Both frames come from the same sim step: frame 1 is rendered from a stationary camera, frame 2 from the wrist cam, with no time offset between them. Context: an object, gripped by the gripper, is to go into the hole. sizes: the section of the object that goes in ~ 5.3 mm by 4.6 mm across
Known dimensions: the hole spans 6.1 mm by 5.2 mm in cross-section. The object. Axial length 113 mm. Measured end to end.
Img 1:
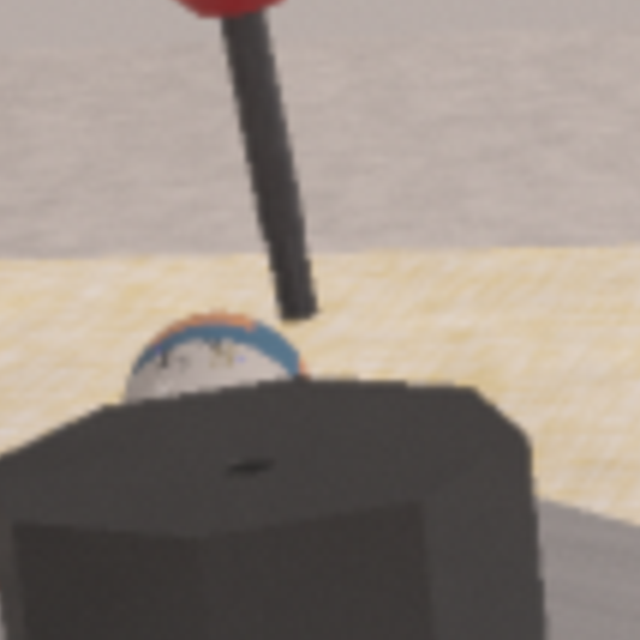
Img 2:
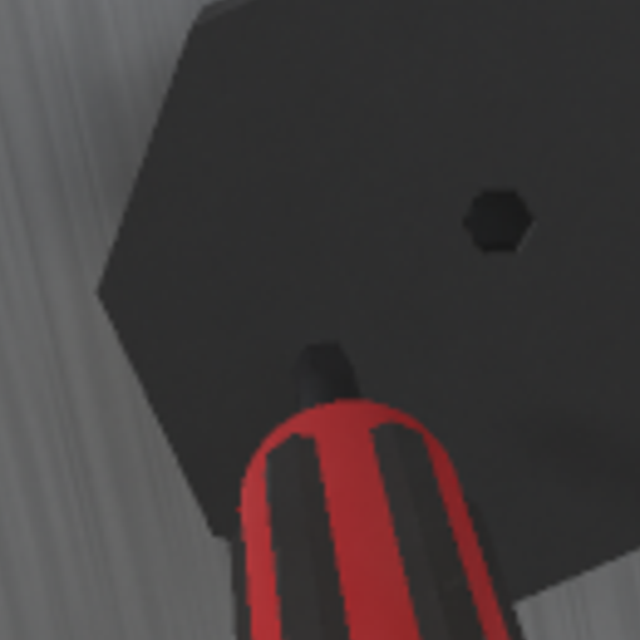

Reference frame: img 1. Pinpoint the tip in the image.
[299, 318]
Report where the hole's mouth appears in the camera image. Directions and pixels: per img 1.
[248, 466]
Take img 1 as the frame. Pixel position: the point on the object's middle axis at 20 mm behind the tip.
[267, 146]
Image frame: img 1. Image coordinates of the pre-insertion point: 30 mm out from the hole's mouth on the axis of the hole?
[217, 201]
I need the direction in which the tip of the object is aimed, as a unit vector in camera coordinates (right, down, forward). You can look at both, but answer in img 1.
[0.16, 0.94, 0.30]
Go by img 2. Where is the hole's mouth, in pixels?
[499, 222]
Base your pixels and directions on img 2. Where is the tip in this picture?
[322, 368]
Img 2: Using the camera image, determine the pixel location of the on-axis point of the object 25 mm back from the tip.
[339, 453]
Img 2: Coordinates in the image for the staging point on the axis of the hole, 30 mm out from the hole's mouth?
[526, 272]
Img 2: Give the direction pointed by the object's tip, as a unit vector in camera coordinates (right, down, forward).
[-0.04, -0.33, 0.94]
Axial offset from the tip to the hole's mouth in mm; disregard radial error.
11.9 mm
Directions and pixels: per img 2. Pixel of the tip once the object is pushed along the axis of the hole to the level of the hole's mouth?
[321, 344]
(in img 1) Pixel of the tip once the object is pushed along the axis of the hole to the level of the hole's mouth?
[310, 417]
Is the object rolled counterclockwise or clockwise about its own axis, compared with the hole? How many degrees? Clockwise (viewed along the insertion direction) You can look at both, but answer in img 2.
2 degrees clockwise
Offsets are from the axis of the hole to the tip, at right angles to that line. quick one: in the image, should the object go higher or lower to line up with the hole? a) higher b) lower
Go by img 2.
a
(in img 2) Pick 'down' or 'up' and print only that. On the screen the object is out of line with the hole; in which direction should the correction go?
up
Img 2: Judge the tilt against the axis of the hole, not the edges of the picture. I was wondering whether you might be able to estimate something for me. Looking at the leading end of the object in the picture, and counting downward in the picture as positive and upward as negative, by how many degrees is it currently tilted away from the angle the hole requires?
-5°
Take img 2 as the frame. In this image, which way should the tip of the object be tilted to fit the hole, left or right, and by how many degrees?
Right, 2 degrees
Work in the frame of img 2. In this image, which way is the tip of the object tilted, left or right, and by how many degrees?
Left, 2 degrees
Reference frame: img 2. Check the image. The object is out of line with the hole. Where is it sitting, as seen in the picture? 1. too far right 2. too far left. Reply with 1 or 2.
2
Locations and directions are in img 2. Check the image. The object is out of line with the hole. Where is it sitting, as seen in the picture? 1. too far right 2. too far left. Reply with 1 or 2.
2
